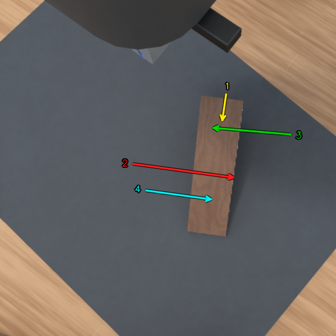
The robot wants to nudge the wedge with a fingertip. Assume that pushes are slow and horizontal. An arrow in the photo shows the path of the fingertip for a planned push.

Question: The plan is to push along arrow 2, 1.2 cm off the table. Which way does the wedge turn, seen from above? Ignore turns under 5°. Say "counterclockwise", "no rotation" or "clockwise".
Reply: counterclockwise

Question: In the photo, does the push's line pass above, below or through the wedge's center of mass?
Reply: Below it

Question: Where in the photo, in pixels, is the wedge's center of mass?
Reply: (216, 153)

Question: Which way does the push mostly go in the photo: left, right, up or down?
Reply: right

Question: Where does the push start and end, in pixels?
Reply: From (133, 163) to (233, 177)
